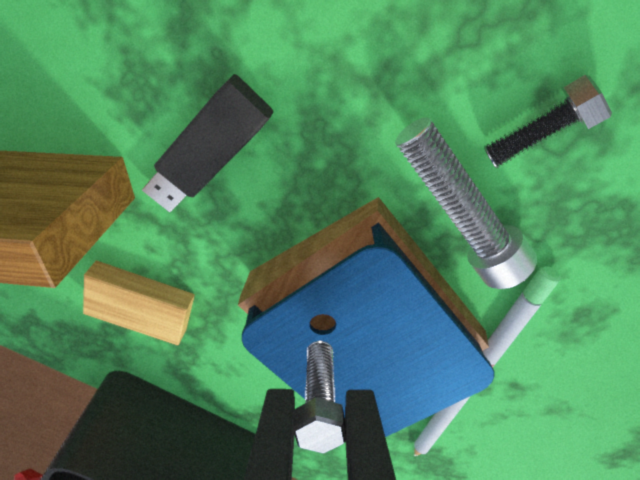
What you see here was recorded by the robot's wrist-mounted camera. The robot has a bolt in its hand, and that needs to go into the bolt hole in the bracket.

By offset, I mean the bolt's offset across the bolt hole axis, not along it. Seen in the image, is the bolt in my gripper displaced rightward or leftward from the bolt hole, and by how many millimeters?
Leftward, 0.9 mm
